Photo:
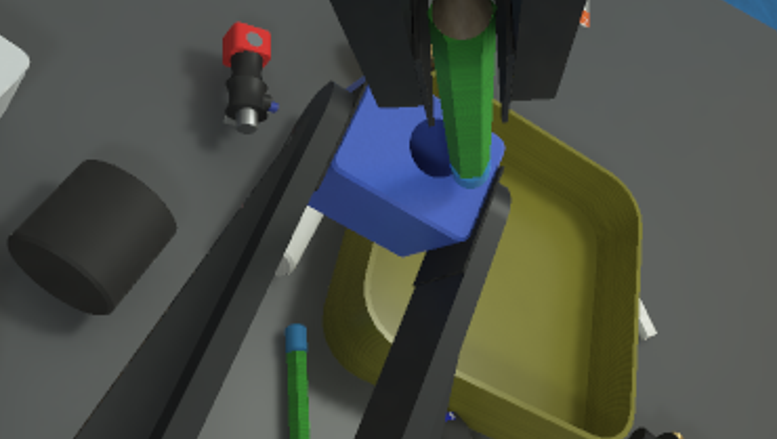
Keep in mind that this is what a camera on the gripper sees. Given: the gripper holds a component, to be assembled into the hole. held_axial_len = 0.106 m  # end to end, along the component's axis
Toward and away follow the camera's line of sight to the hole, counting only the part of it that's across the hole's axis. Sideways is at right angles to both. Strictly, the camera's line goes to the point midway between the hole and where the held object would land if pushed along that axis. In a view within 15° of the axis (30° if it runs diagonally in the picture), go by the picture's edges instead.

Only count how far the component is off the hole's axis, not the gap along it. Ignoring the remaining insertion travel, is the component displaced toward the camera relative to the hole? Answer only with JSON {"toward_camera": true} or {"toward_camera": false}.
{"toward_camera": false}
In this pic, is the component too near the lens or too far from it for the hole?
Too far
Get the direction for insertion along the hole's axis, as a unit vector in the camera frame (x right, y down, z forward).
[-0.48, 0.18, 0.86]
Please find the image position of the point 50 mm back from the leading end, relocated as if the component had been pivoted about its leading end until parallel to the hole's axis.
(615, 114)
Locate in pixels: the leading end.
(470, 171)
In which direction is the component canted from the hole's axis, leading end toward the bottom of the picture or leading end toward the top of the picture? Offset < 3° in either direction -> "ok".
down
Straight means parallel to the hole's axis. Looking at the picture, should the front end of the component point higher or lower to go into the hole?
higher
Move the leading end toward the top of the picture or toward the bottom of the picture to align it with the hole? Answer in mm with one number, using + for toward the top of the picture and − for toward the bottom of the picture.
7.1
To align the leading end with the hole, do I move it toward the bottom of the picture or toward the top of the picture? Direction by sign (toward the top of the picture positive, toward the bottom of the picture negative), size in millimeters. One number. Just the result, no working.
7.1
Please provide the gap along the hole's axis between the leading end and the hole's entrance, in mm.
2.5 mm
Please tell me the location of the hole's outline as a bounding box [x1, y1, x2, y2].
[409, 118, 464, 177]
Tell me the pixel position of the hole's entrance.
(437, 147)
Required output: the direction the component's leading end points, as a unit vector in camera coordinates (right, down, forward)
[0.00, 0.18, 0.98]
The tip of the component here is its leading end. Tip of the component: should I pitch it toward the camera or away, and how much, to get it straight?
Toward, 27°
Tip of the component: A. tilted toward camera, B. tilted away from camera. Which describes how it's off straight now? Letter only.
B
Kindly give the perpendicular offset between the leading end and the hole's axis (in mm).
8.0 mm
